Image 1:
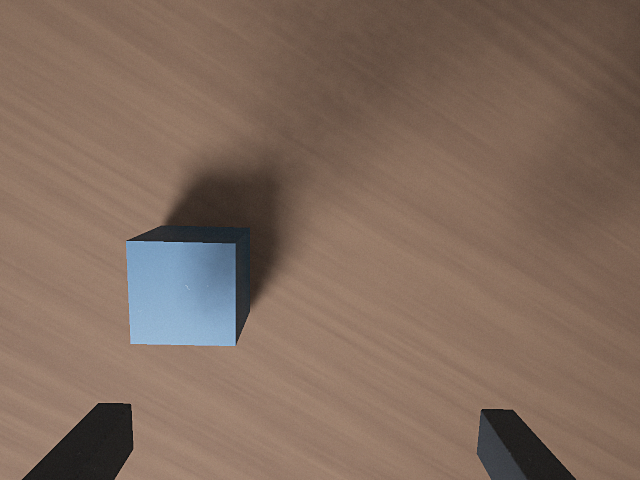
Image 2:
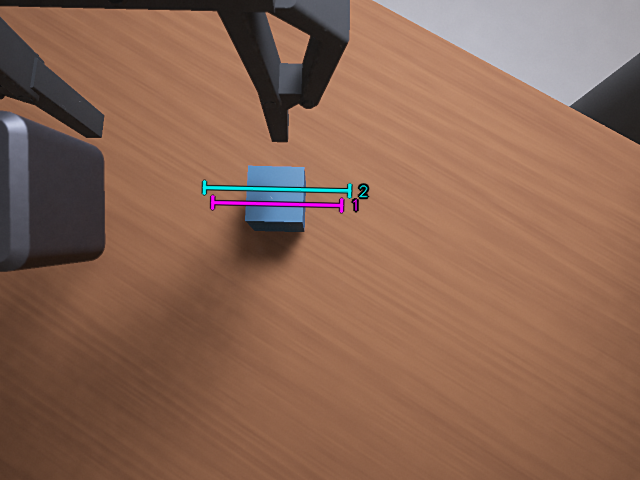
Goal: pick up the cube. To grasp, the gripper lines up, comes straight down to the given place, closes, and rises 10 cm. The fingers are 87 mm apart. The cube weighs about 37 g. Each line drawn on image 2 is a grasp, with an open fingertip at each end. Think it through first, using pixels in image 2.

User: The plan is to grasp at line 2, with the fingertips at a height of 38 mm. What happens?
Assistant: Open fingertips: [204, 187] and [349, 190]
Way in: clear.
Between the pads: nothing. They close 4 mm short of it.
Answer: The fingers miss it, and close on air.
